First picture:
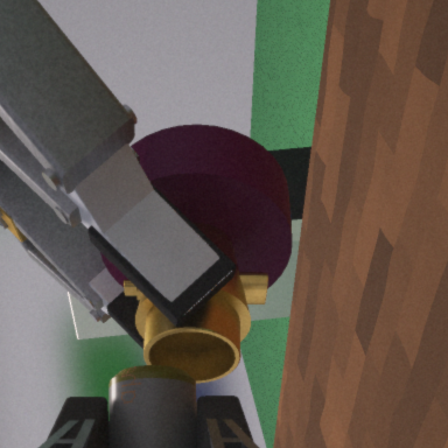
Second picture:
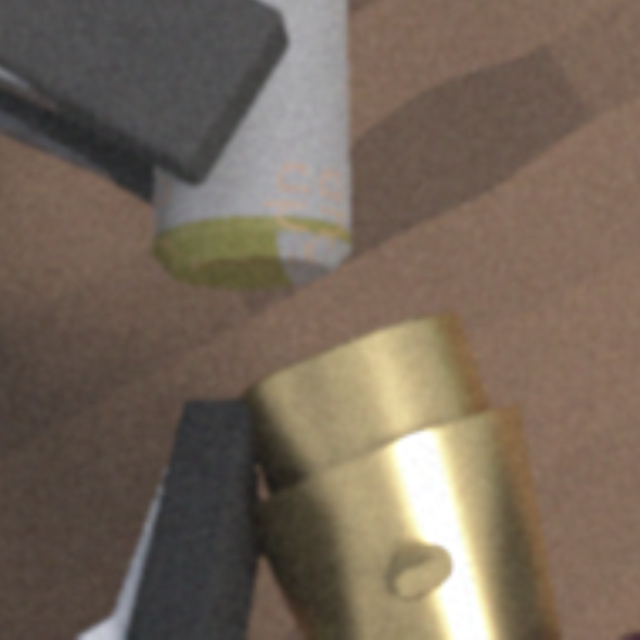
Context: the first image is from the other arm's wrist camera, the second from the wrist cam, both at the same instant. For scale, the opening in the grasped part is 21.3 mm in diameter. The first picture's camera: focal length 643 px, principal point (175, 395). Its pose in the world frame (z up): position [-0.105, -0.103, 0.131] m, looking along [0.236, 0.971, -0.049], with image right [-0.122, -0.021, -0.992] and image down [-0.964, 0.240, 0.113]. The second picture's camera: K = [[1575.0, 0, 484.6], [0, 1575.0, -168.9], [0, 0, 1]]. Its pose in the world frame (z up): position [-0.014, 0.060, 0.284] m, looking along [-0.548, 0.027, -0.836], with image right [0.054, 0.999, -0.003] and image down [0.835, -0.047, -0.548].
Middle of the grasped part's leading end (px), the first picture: (191, 357)
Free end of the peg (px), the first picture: (152, 374)
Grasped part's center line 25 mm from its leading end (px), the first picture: (194, 280)
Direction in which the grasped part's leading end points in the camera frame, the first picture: [-0.04, 0.86, -0.52]
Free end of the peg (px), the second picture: (251, 273)
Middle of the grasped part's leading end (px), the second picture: (350, 354)
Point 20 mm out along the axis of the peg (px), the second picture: (249, 490)
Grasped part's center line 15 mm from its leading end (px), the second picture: (397, 502)
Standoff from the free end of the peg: 6.9 mm
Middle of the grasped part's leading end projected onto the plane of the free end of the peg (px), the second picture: (349, 286)
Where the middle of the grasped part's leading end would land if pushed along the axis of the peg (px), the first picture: (192, 384)

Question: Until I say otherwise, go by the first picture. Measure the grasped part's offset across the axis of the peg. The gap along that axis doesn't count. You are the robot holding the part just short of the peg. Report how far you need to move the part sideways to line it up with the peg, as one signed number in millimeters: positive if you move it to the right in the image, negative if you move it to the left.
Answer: -9.3 mm

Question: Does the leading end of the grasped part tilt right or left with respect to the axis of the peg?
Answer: Left

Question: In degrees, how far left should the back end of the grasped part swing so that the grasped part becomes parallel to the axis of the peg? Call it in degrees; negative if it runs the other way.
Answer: 2.7

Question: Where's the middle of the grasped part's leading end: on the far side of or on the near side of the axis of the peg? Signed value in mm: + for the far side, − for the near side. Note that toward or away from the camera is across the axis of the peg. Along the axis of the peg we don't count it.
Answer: 9.2

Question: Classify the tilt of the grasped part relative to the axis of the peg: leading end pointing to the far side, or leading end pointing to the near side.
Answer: Near side

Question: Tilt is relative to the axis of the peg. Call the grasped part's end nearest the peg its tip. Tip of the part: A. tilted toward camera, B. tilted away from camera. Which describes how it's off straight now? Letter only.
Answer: A

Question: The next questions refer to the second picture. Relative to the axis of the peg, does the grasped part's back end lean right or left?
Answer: Right

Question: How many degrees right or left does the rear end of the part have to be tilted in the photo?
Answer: 17.4° left.

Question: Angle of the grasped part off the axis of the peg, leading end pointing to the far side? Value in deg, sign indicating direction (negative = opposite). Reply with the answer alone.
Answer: -1.4
